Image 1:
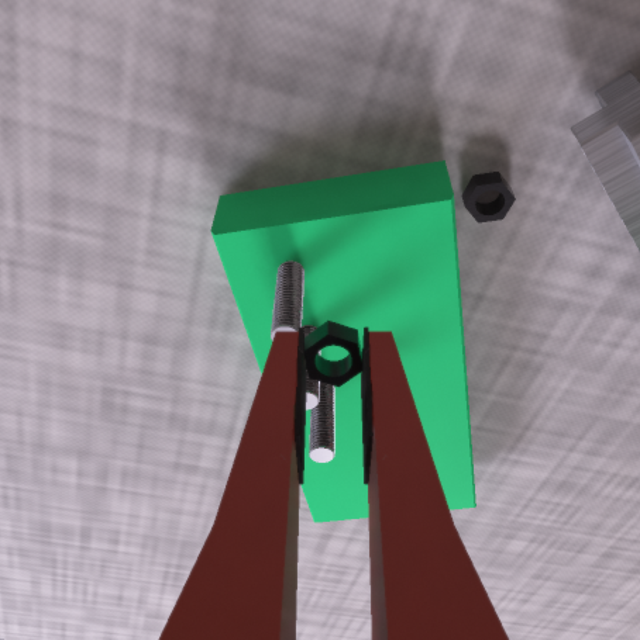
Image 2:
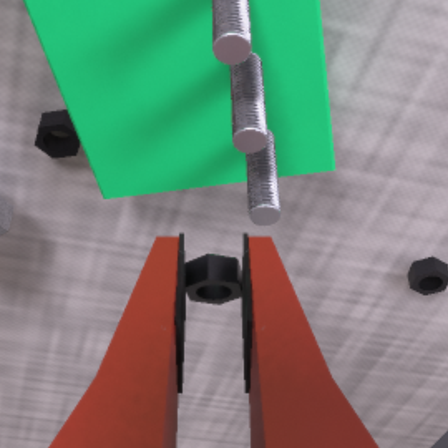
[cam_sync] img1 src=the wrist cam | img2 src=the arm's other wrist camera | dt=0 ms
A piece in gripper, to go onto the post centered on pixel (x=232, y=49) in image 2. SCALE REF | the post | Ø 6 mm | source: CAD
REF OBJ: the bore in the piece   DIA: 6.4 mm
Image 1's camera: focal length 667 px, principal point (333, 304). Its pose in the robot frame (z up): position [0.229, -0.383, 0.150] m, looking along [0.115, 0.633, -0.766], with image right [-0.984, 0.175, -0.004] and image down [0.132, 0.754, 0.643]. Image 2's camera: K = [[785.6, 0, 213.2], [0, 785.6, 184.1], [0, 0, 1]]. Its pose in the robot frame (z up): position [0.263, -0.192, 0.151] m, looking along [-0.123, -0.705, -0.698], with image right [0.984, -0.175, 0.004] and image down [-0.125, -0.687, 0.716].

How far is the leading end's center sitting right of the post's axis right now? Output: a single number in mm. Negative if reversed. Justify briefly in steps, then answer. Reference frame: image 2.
Leading end at (213, 266), post at (232, 49)
Gap along the axis ≈ 7.6 mm
Pushed straight on, it lands at (213, 234)
Its miss has a component of 21.1 px left
Scale that way ≈ 5.97 px/mm
Offset = 21.1 / 5.97 = 3.5 mm
Answer: -3.5

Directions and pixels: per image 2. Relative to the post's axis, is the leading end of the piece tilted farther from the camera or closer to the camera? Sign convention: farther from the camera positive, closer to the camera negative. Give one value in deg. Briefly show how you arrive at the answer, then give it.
Leading end at (213, 266)
10 mm back along its center line: (214, 318)
If it were straight, that would be at (213, 312)
The difference has a component of 6.9 px farther from the camera
At about 3.36 px/mm, that's 6.9 / 3.36 = 2.1 mm
Its rear end leans asin(2.1 / 10) = 12° that way, so its leading end points closer to the camera
Answer: -12

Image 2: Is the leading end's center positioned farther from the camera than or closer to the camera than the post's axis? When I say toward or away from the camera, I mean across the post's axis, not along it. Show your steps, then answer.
Image 2: leading end at (213, 266), post at (232, 49)
Image 1: leading end at (333, 345), post at (321, 455)
Let g be the gap along the axis, d the offset away from image 2's camera, and s the offset to the right in image 2
s ≈ -3.5 mm
In image 2 it looks 38.3 mm out along the axis: 0.59 g + 0.81 d + 0.02 s = 38.3
In image 1 it looks -19.3 mm out along the axis: 0.8 g - 0.6 d + 0.03 s = -19.3
Solving: g = 7.5 mm, d = 41.9 mm
Answer: farther
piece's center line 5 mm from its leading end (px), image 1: (333, 361)
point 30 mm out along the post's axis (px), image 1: (319, 581)
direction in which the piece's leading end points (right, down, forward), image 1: [0.01, -0.47, 0.88]
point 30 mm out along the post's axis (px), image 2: (236, 196)
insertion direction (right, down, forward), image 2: [0.00, -0.72, 0.70]
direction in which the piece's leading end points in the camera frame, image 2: [-0.01, -0.84, 0.54]
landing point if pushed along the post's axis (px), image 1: (333, 317)

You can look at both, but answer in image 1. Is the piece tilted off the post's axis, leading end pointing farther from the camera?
yes
